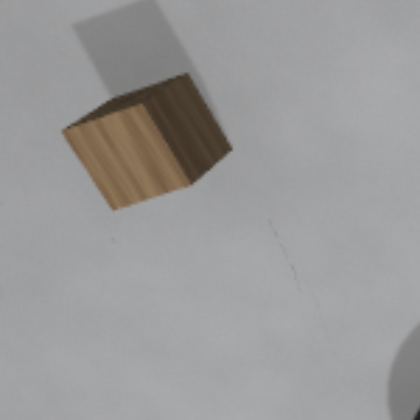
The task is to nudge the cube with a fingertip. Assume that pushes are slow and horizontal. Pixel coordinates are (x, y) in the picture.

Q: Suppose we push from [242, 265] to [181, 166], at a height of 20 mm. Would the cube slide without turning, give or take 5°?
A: No.
